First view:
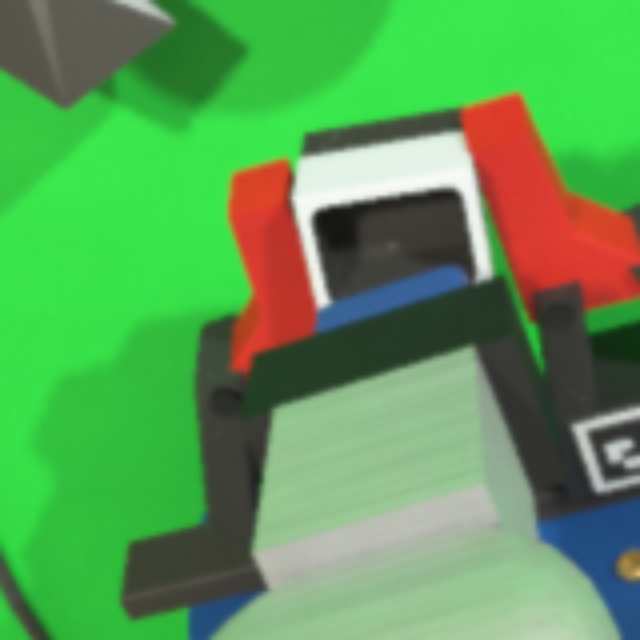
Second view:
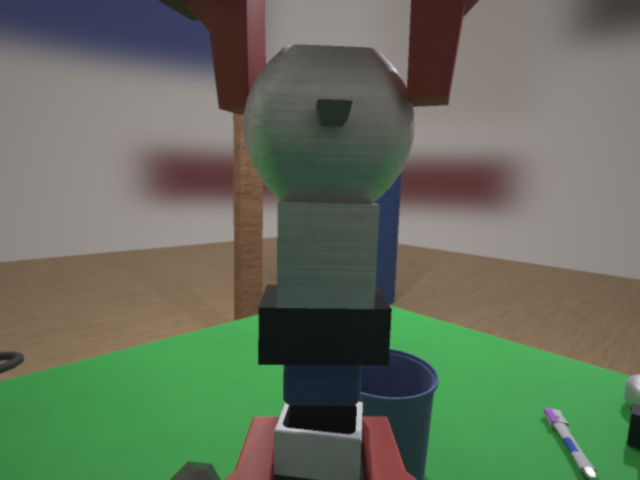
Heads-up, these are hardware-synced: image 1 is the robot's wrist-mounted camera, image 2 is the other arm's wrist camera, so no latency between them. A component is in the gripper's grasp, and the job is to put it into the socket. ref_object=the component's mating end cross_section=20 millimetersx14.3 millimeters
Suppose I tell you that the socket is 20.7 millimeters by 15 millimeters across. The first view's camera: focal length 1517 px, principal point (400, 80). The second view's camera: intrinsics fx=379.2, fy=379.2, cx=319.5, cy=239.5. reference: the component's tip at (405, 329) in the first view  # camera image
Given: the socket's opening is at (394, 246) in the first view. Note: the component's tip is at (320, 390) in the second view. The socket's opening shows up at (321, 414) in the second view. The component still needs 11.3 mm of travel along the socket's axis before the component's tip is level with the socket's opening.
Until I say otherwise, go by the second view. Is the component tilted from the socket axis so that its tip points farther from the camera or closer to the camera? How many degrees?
0°
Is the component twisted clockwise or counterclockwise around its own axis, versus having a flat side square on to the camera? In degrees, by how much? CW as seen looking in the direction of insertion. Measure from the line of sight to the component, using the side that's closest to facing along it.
counterclockwise, 3°
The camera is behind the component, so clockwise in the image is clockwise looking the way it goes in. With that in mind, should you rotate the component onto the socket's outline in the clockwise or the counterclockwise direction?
Rotate it in the clockwise direction.
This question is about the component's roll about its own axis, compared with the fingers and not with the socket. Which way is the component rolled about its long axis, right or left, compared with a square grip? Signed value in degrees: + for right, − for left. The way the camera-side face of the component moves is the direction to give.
21
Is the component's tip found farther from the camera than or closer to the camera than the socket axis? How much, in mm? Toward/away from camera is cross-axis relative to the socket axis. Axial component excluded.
closer, 6.3 mm
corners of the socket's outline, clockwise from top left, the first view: (306, 208), (461, 182), (480, 283), (329, 307)
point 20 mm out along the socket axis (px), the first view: (392, 321)
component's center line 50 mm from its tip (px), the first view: (404, 591)
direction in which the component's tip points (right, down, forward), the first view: [0.01, -0.35, 0.94]
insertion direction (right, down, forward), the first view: [0.01, -0.35, 0.94]
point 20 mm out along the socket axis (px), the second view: (323, 350)
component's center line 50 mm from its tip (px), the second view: (326, 207)
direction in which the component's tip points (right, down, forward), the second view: [-0.03, 0.99, 0.15]
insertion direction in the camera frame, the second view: [-0.03, 0.99, 0.15]
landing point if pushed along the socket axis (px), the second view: (319, 428)
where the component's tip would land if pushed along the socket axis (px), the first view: (405, 287)
